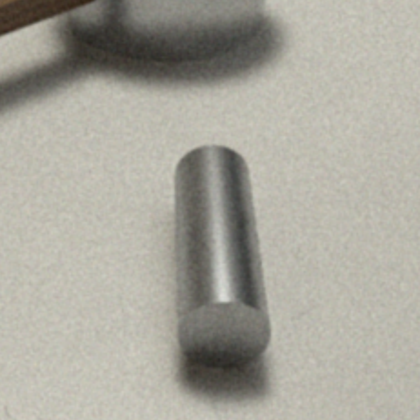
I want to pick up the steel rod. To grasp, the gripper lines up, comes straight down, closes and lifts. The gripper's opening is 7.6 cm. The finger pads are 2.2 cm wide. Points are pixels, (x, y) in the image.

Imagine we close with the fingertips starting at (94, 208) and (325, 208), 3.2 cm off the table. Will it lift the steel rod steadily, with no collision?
No.
